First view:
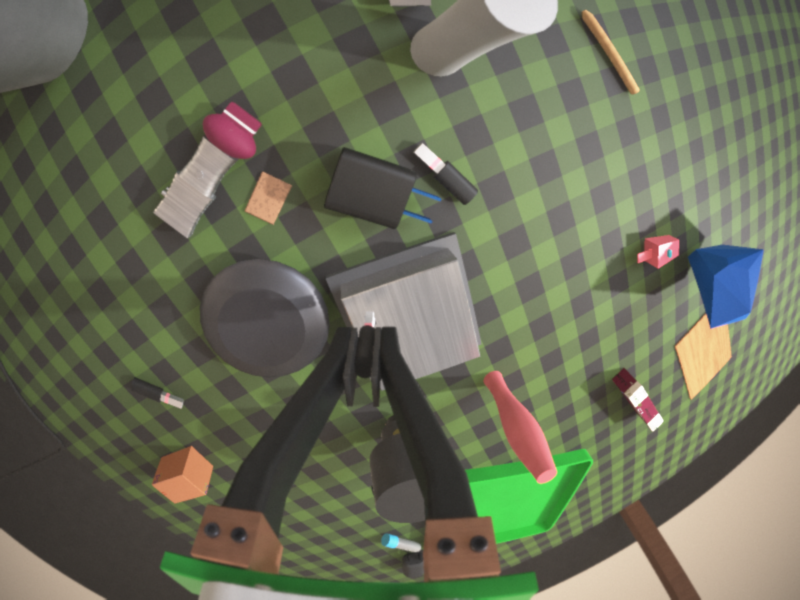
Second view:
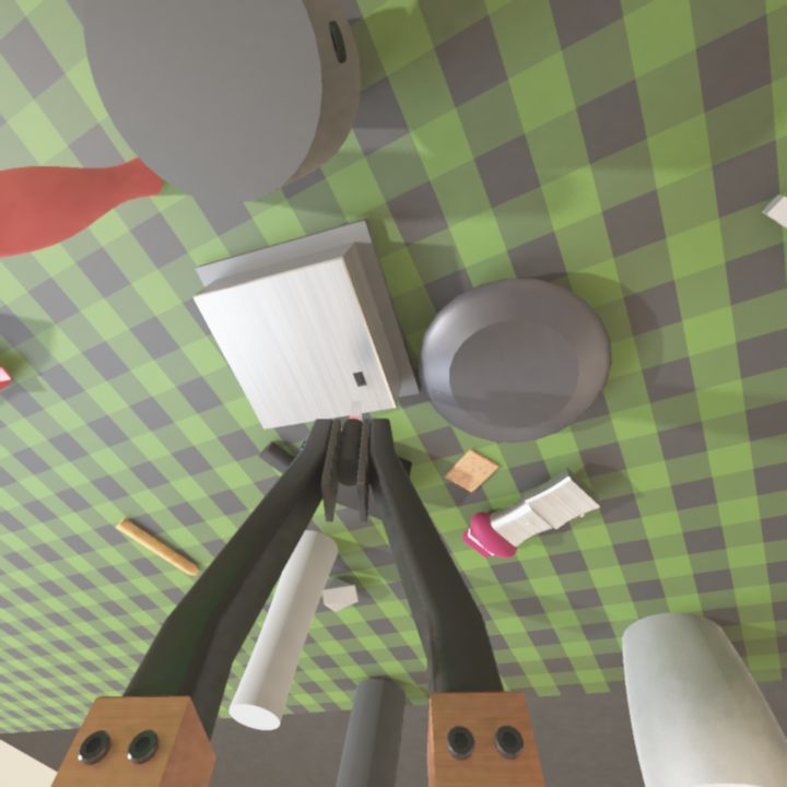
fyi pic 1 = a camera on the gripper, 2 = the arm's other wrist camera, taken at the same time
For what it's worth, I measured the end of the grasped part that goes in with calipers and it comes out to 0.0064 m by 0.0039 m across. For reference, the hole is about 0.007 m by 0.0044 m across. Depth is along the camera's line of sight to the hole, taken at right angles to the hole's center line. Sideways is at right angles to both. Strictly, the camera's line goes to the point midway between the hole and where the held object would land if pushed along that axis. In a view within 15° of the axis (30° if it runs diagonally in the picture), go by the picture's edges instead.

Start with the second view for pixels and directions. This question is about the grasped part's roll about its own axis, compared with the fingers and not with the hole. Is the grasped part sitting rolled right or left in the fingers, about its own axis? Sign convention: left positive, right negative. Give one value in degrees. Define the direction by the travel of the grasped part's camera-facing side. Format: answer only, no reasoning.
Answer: 0

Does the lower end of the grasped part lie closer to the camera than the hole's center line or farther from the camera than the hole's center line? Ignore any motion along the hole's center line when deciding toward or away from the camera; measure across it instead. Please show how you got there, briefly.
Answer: The second view: leading end at (357, 407), hole at (359, 379)
The first view: leading end at (370, 316), hole at (370, 320)
Let g be the gap along the axis, d the offset away from the second view's camera, and s the offset to the right in the second view
s ≈ 3.2 mm
In the second view it looks 11.2 mm out along the axis: 0.56 g + 0.83 d - 0.01 s = 11.2
In the first view it looks -1.8 mm out along the axis: 0.49 g - 0.78 d - 0.39 s = -1.8
Solving: g = 9.8 mm, d = 6.9 mm
So: Farther

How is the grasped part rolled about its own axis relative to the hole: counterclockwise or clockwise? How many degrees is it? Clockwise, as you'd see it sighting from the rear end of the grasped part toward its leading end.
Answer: Clockwise, 16 degrees

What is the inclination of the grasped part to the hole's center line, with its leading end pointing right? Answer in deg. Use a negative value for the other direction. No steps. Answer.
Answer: -7

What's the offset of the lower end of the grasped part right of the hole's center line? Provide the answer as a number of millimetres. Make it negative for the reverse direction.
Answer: +3.2
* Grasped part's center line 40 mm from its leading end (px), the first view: (364, 366)
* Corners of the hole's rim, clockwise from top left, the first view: (364, 316), (372, 313), (376, 324), (368, 326)
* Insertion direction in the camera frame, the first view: [-0.16, -0.46, 0.88]
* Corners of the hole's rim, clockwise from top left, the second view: (352, 373), (362, 371), (367, 385), (357, 387)
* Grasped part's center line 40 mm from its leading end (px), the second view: (349, 471)
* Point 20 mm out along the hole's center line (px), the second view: (348, 406)
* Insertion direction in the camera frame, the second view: [0.14, -0.54, 0.83]
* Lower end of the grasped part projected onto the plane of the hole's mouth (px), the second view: (362, 394)
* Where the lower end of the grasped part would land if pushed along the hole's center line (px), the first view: (368, 307)
